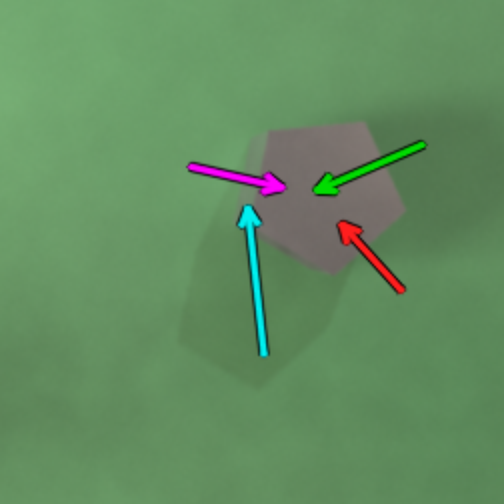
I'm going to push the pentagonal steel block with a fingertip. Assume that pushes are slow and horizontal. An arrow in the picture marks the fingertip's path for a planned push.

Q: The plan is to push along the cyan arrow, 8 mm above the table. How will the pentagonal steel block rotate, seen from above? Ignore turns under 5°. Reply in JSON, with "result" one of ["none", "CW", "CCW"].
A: {"result": "CW"}
